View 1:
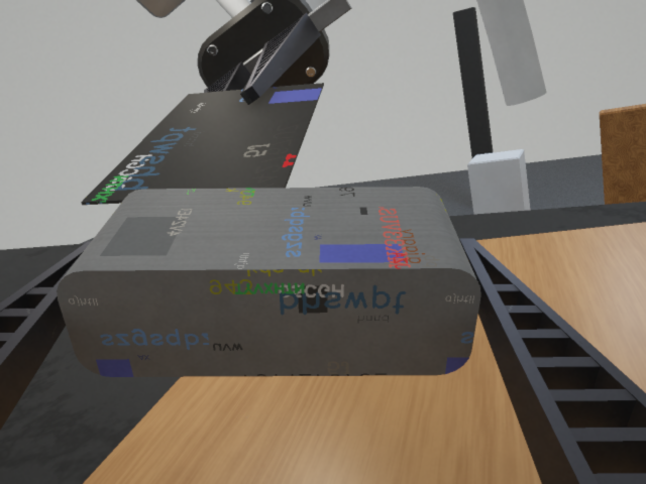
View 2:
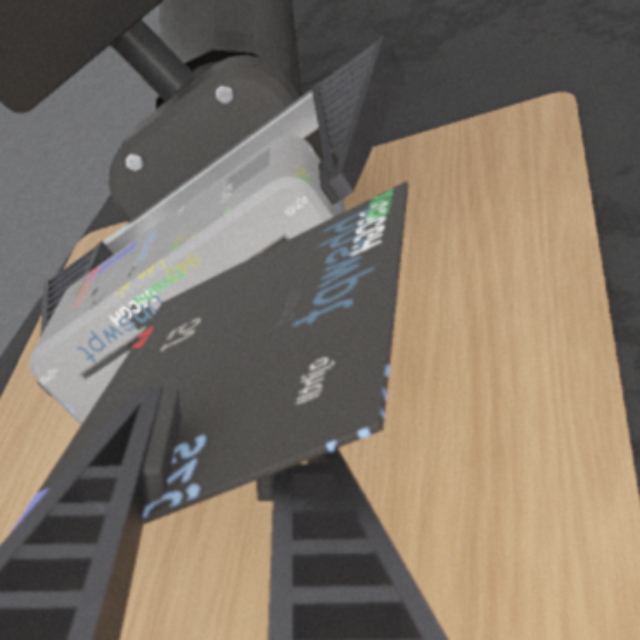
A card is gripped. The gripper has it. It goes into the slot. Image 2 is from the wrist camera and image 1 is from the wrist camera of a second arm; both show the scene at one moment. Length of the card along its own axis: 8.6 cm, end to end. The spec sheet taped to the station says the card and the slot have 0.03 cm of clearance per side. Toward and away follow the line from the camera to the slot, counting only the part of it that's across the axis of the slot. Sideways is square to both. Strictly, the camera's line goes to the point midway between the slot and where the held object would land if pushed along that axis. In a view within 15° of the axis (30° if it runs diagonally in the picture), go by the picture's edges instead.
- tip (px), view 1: [178, 199]
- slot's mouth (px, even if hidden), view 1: [285, 227]
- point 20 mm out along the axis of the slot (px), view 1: [290, 193]
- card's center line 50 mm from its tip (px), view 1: [230, 124]
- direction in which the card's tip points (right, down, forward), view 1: [-0.12, 0.56, -0.82]
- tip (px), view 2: [279, 246]
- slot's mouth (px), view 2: [180, 312]
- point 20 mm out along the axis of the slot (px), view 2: [169, 355]
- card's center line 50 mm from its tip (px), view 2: [226, 365]
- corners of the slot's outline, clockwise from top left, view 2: [83, 374], [281, 239], [285, 245], [88, 379]
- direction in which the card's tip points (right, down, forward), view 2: [0.13, -0.50, 0.85]
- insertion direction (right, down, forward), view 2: [-0.01, -0.51, 0.86]
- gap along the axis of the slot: 0.0103 m
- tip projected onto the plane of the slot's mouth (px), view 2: [279, 228]
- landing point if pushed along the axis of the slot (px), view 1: [167, 217]

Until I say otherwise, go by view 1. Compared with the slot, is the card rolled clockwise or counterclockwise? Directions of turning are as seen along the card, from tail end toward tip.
clockwise

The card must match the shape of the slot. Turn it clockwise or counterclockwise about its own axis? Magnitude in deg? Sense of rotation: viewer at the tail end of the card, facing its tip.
counterclockwise, 6°

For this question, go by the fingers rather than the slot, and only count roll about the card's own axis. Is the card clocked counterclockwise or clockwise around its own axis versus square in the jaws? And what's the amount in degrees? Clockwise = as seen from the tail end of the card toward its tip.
counterclockwise, 28°

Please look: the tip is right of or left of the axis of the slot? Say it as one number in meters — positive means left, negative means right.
+0.0266

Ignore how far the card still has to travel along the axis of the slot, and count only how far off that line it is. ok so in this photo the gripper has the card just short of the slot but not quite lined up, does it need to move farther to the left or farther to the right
farther to the right

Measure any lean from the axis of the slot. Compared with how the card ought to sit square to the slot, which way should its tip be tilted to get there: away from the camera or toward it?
Toward it

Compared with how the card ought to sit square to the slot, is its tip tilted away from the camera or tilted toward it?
Away from the camera

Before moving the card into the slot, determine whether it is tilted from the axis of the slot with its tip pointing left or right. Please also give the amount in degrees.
left, 4°

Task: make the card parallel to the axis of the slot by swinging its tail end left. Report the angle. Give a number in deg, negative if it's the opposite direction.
+4

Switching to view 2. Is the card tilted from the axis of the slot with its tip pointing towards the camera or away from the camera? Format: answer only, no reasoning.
towards

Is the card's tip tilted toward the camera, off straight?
Yes.
